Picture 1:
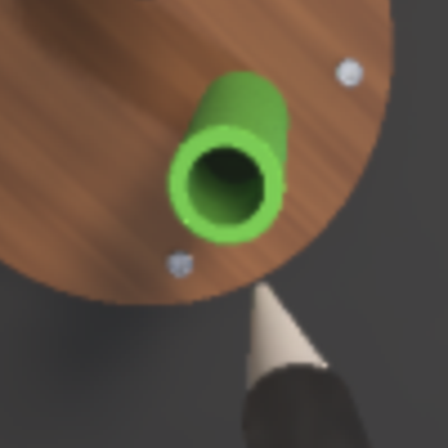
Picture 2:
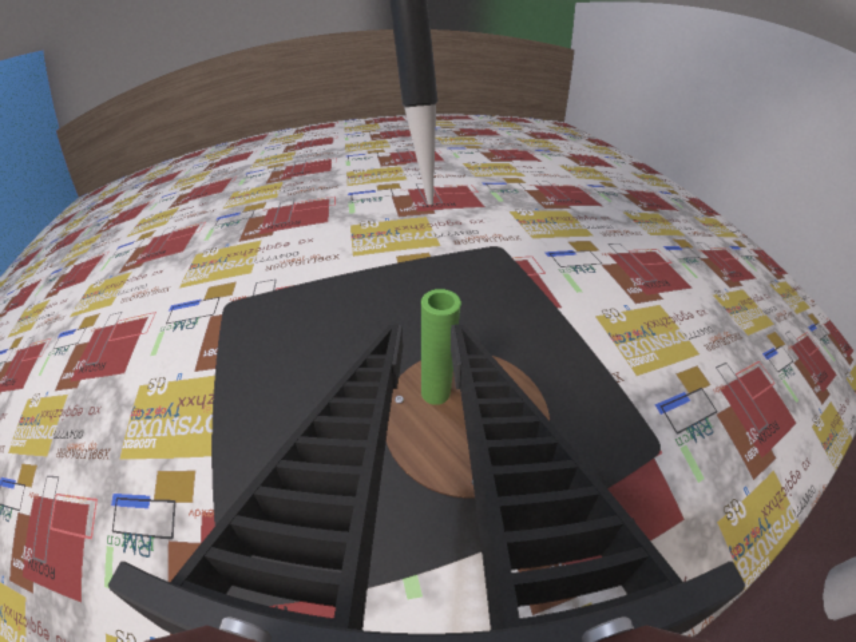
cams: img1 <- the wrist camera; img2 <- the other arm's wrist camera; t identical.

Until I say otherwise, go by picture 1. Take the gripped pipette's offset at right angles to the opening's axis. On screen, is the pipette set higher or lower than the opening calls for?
lower

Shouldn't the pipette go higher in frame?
Yes

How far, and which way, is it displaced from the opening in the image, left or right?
6.1 mm right

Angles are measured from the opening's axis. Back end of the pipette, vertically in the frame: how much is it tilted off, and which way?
7°, down

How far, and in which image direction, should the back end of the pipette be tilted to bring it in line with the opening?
7° to the left
